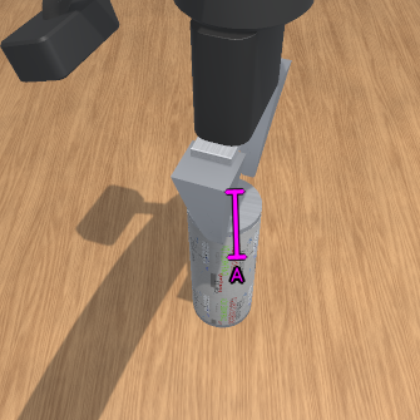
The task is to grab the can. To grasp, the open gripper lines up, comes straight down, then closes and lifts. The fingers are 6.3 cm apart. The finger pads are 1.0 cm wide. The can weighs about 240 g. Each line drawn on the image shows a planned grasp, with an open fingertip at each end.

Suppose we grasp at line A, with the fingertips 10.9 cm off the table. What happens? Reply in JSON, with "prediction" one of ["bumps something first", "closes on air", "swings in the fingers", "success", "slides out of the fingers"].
{"prediction": "success"}
